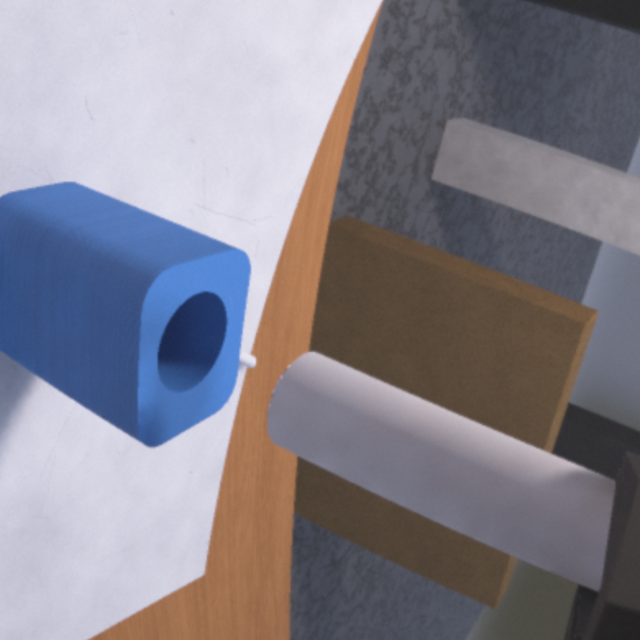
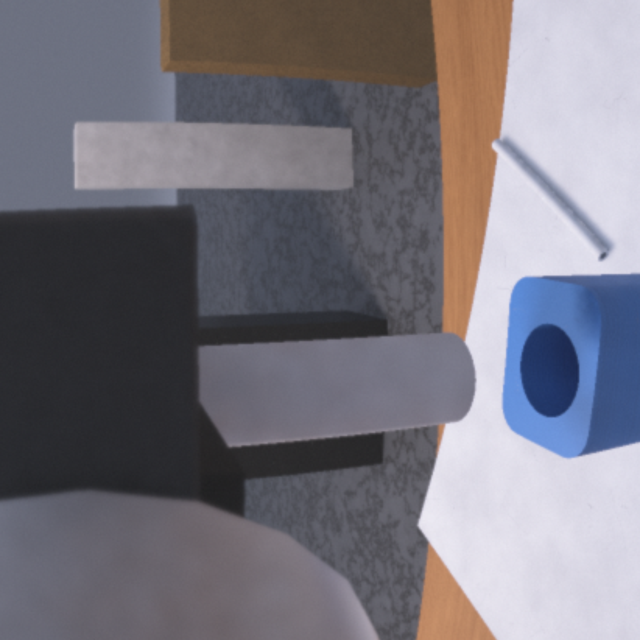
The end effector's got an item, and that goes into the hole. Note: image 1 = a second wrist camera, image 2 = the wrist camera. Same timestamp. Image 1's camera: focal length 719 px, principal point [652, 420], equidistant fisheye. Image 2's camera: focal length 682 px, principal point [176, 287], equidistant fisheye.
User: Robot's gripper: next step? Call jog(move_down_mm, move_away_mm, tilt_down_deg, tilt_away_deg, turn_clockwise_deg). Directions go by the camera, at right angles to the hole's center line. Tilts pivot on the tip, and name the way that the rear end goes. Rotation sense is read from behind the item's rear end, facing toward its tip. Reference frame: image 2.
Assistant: jog(1.2, 0.8, 0, 0, 0)
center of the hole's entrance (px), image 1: [193, 342]
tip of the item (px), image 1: [294, 397]
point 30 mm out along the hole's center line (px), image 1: [276, 383]
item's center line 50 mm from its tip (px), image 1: [468, 477]
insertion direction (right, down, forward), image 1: [-0.93, -0.38, 0.01]
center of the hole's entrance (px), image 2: [548, 370]
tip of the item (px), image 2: [453, 377]
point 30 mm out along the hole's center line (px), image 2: [470, 379]
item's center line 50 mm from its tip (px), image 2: [285, 391]
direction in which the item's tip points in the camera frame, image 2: [0.98, -0.03, 0.17]
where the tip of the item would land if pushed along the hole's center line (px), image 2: [549, 366]
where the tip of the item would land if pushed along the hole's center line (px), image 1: [192, 347]
